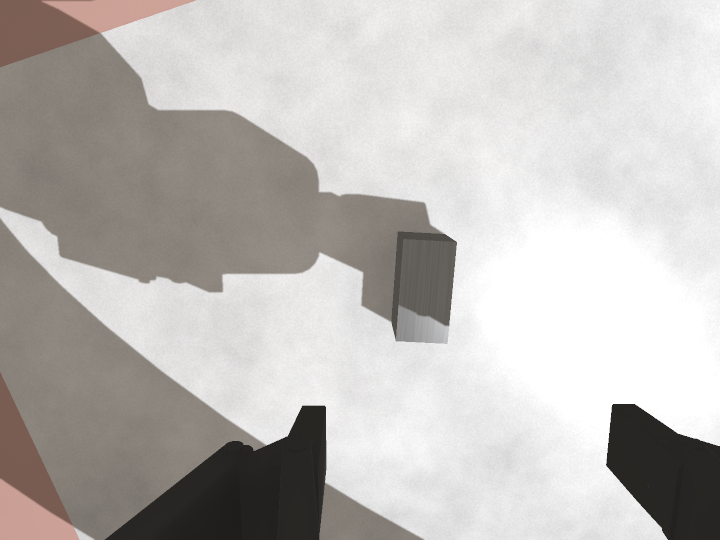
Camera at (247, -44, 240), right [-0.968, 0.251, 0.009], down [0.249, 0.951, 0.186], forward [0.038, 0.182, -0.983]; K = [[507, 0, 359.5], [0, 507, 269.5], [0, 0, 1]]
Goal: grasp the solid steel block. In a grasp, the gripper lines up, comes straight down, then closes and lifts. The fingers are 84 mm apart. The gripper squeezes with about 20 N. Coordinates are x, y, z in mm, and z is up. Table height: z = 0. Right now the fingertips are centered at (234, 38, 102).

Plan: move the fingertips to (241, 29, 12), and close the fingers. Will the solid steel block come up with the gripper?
Yes
